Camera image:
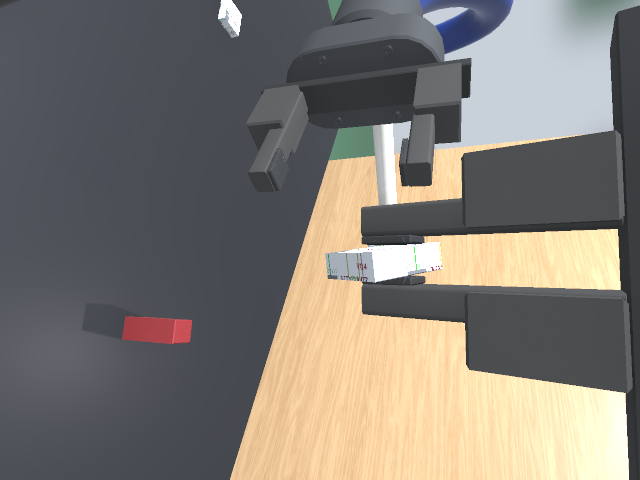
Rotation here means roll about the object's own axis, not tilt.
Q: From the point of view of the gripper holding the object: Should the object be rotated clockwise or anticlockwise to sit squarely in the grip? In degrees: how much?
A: 7° clockwise
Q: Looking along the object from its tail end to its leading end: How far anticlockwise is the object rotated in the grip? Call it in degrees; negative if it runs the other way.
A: +7
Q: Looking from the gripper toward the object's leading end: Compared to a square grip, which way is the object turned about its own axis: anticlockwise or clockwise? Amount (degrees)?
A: 7° anticlockwise
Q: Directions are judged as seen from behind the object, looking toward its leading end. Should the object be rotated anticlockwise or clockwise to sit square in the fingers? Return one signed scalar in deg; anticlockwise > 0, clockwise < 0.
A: -7
